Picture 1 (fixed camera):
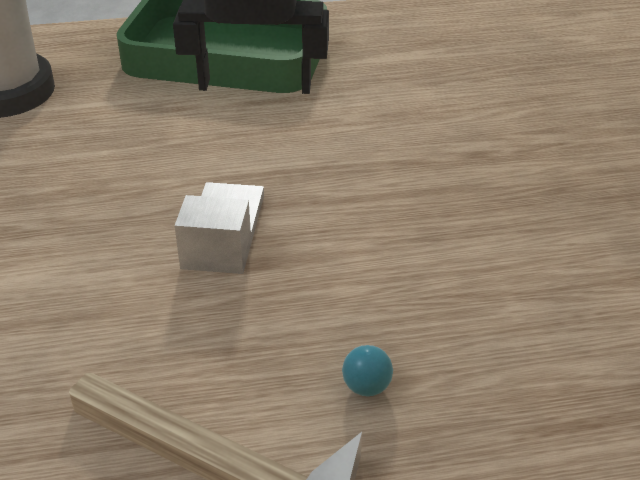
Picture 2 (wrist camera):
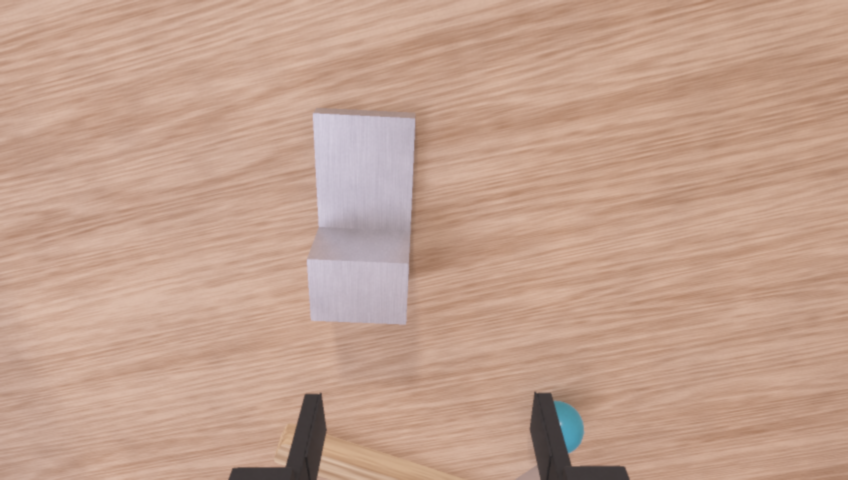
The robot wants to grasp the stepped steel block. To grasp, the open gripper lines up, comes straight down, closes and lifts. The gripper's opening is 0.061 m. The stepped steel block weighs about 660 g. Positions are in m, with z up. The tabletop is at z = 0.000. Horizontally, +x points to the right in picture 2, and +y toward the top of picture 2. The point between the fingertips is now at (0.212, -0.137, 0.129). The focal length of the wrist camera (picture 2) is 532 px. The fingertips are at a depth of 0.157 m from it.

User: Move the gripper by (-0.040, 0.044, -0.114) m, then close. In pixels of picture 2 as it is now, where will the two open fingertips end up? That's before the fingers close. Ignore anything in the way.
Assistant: (267, 141) and (405, 140)

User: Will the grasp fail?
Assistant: Yes.

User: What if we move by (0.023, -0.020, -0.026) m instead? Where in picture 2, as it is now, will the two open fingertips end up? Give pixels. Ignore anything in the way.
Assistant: (406, 395) and (578, 394)

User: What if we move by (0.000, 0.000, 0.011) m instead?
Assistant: (317, 442) and (538, 441)

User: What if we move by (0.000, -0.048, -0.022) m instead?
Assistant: (345, 458) and (508, 457)

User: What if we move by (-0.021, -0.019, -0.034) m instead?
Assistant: (286, 377) and (452, 376)
